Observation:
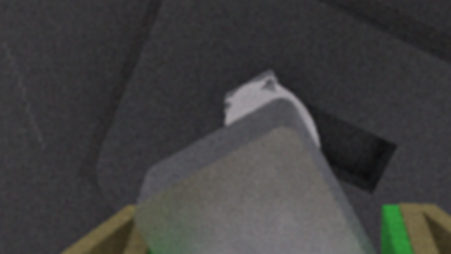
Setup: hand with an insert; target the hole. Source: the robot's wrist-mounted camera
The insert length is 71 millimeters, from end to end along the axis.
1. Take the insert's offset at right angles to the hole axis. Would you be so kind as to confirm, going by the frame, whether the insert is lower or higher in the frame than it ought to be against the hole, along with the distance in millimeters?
Higher, 4.6 mm

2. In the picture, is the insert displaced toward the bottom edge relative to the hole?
No

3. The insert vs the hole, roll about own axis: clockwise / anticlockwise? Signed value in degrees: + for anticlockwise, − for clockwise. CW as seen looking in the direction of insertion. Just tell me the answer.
-36.2

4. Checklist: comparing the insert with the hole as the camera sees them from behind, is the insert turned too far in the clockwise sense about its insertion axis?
Yes

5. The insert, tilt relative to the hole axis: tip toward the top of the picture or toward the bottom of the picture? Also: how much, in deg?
Down, 0.2°

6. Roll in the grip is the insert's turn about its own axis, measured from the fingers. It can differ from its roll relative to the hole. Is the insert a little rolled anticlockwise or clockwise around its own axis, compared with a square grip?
Anticlockwise
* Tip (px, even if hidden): (271, 122)
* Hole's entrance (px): (340, 149)
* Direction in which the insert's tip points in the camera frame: [0.01, -0.38, 0.93]

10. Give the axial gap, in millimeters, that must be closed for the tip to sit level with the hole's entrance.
Hard to tell when looking along the axis: about 0 to 9 mm. A side view would help.
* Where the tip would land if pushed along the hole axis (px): (271, 118)
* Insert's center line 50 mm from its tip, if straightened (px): (272, 223)
